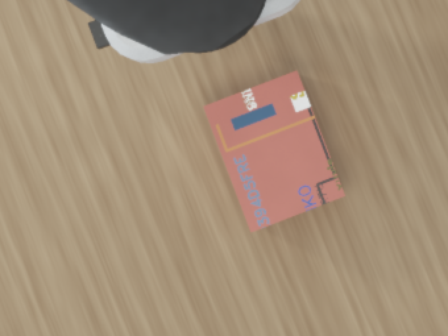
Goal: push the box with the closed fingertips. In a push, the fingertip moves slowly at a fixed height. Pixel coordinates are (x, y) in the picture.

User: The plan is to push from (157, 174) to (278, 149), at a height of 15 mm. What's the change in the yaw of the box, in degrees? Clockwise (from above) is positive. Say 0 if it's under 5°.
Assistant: 0
